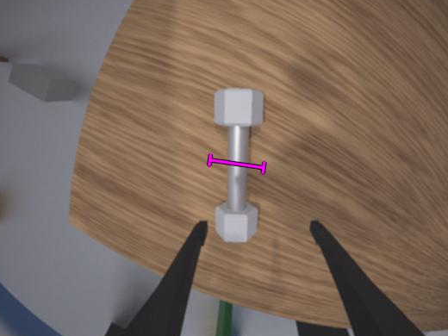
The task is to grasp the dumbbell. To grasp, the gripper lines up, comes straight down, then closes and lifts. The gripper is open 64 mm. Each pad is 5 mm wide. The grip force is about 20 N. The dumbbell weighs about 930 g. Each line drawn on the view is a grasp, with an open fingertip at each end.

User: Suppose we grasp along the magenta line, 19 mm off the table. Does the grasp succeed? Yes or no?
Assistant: Yes
